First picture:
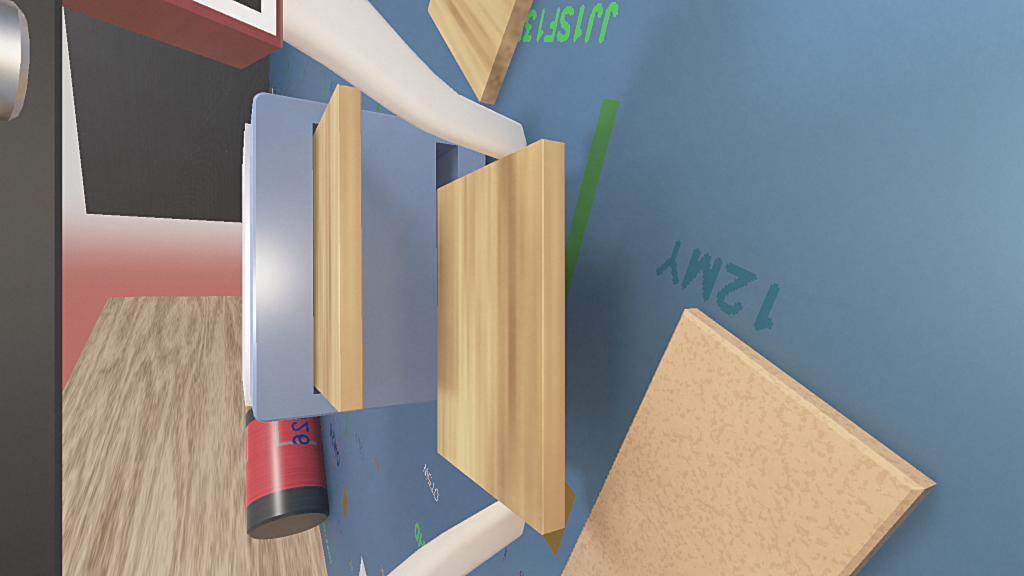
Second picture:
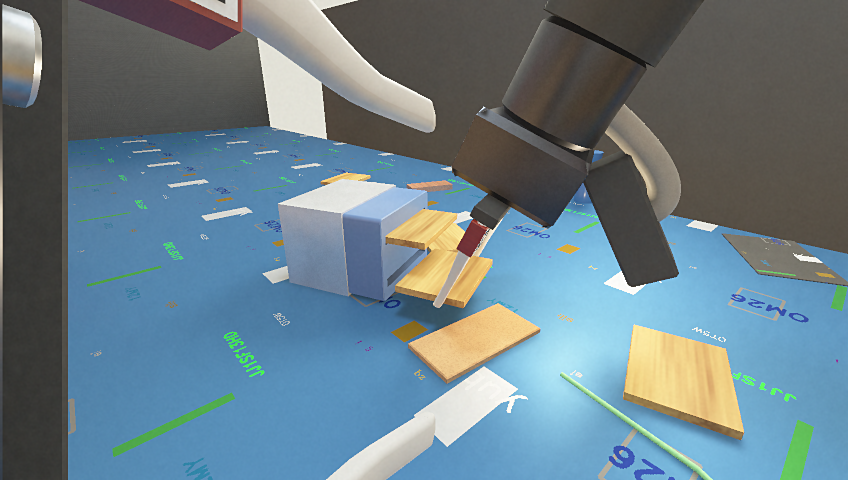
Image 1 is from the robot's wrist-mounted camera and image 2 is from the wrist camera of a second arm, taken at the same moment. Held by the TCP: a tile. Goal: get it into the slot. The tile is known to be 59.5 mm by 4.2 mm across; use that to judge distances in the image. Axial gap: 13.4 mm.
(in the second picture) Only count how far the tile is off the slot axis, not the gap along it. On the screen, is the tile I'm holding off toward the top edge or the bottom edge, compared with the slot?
bottom
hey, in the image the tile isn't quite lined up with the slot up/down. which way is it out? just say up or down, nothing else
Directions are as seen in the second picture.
down
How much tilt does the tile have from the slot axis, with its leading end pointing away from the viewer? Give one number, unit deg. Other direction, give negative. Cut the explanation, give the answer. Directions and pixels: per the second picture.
1.0
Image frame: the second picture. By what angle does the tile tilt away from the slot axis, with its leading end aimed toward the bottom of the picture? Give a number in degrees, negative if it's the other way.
-1.0
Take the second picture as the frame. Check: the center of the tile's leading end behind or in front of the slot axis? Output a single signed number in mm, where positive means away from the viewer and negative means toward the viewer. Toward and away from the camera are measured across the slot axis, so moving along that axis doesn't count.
-15.6
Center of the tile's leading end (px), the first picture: [446, 320]
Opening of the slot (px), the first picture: [447, 261]
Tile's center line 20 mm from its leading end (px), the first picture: [485, 326]
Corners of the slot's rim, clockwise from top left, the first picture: [435, 142], [457, 145], [459, 379], [437, 381]
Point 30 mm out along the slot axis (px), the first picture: [503, 251]
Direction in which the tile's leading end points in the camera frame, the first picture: [-0.50, 0.00, 0.87]
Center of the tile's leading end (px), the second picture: [416, 267]
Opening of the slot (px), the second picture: [407, 263]
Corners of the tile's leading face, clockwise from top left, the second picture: [394, 285], [434, 248], [434, 253], [395, 291]
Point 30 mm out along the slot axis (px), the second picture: [447, 271]
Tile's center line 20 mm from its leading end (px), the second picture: [444, 274]
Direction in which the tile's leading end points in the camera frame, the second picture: [-0.91, -0.17, 0.38]
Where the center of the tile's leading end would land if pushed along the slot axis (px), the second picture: [398, 264]
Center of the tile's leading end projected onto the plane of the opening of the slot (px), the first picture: [426, 318]
